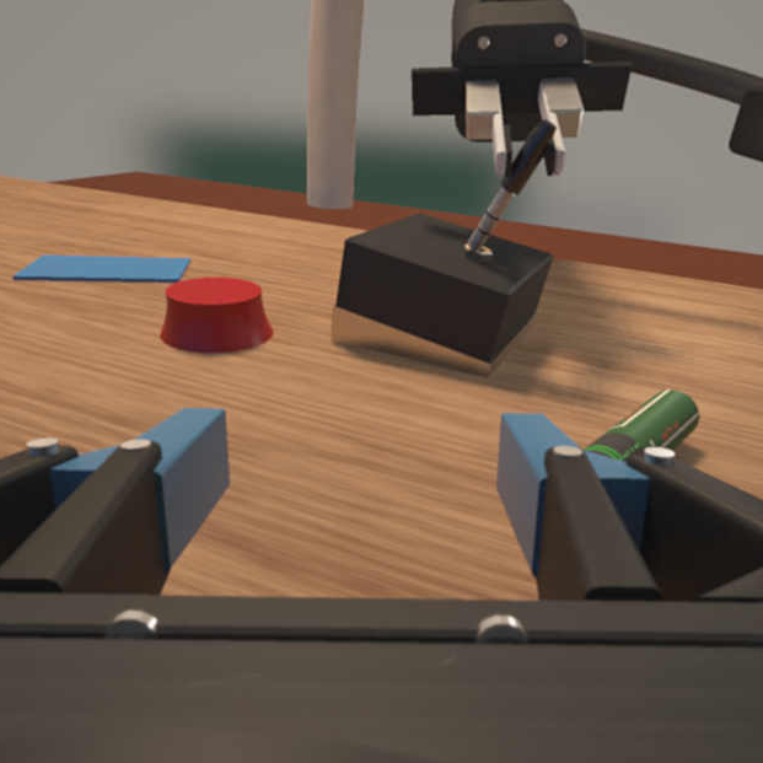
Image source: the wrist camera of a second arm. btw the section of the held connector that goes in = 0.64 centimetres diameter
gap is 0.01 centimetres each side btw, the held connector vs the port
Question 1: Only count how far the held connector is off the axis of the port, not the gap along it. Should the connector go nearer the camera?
No

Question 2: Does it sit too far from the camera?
No.

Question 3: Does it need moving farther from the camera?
Yes.

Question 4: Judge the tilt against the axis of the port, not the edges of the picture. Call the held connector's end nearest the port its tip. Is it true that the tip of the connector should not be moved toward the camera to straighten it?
No

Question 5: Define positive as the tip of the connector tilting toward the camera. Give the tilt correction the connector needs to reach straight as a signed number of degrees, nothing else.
9

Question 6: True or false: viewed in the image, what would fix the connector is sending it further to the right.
True

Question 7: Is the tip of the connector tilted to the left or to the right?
The tip is tilted to the left.
